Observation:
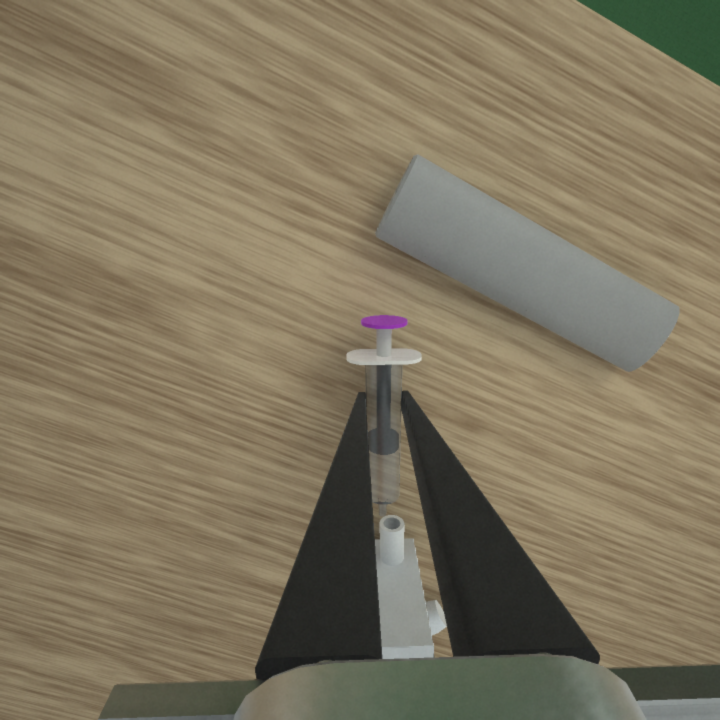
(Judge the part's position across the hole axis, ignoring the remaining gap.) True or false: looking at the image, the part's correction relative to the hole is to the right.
True
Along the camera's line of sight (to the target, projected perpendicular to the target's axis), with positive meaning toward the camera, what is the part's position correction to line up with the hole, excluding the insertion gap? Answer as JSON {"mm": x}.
{"mm": 1}
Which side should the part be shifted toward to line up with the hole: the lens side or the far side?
the lens side
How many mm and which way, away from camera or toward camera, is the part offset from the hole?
1 mm away from the camera.
